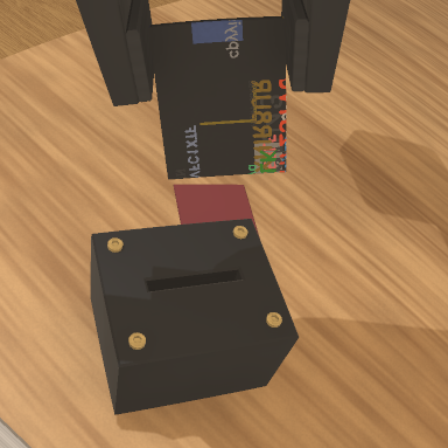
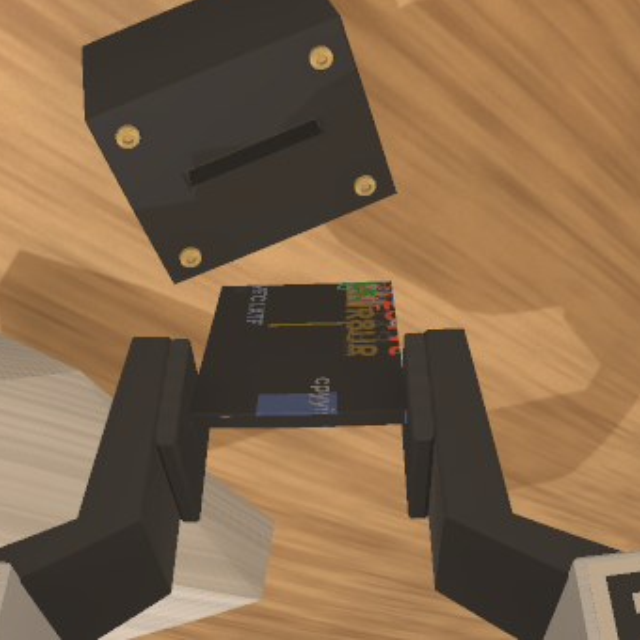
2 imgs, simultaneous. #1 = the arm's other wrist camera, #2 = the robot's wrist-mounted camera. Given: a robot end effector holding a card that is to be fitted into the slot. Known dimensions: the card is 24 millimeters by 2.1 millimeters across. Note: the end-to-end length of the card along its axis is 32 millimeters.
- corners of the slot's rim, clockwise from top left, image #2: (185, 174), (318, 120), (323, 134), (192, 188)

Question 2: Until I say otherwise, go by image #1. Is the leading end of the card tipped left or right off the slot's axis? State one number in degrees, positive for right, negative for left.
17.9
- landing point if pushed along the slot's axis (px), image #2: (254, 154)
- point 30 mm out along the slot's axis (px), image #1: (219, 198)
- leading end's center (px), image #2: (306, 289)
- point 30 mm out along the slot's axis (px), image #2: (294, 258)
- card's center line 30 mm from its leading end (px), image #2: (298, 410)

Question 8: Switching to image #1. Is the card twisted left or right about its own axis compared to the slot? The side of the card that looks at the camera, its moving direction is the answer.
left

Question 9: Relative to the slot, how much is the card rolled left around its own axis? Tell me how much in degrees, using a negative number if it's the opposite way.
16.3

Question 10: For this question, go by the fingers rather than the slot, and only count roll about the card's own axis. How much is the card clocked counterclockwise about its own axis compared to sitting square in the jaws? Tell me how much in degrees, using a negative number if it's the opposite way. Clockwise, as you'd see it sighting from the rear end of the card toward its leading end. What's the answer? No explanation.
0.0
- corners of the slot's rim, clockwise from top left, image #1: (146, 279), (239, 268), (242, 278), (149, 290)
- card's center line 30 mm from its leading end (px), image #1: (217, 30)
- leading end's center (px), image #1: (226, 173)

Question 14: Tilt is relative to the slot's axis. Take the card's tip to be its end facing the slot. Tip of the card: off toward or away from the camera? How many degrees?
Toward, 11.2°

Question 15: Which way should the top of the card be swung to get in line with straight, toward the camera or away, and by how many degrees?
Toward the camera, 11.2°
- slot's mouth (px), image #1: (195, 278)
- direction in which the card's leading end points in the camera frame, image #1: [0.05, 0.72, 0.69]
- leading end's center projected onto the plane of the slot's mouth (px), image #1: (195, 278)
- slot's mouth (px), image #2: (254, 154)

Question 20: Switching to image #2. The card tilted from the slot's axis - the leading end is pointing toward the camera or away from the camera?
away

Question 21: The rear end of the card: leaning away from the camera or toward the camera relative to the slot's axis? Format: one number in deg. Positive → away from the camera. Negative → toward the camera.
-18.0
